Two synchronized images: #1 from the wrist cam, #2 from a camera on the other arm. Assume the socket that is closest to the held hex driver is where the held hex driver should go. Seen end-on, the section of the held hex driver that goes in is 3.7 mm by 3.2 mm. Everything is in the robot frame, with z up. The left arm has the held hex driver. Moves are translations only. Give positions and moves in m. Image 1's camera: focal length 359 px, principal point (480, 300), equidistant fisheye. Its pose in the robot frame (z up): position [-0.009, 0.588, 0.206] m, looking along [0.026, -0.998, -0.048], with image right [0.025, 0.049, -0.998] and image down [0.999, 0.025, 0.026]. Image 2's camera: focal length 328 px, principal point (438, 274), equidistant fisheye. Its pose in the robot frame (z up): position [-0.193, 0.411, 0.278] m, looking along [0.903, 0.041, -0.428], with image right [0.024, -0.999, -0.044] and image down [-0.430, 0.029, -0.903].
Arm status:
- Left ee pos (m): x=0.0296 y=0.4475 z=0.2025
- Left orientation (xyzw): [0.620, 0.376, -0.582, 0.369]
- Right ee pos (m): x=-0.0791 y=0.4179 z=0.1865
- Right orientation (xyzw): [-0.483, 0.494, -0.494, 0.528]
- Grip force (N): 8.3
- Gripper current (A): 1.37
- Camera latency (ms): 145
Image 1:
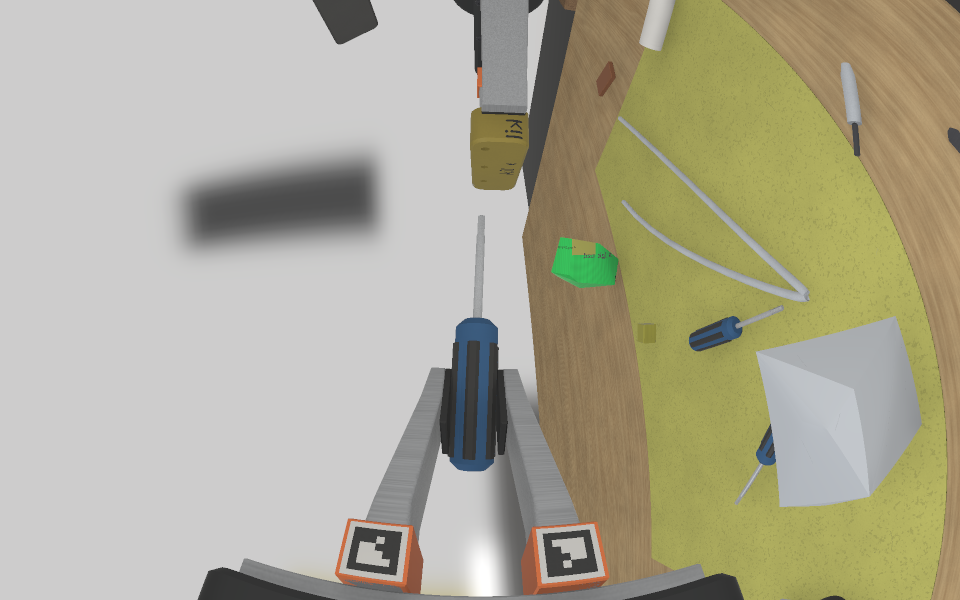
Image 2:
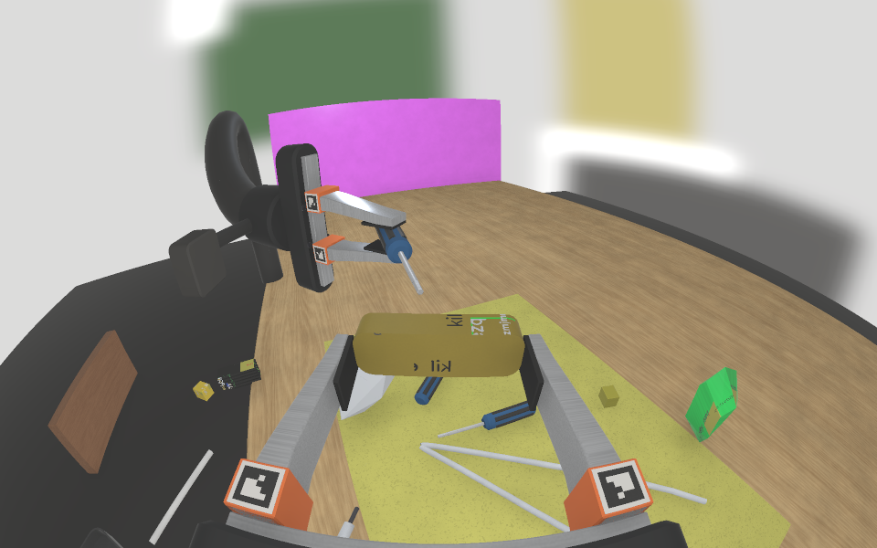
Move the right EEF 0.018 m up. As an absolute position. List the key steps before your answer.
Now at x=-0.0791 y=0.4179 z=0.1865
Move by x=0.0000 y=0.0000 z=0.0180
x: -0.0791 + 0.0000 = -0.0791
y: 0.4179 + 0.0000 = 0.4179
z: 0.1865 + 0.0180 = 0.2045
=> x=-0.0791 y=0.4179 z=0.2045
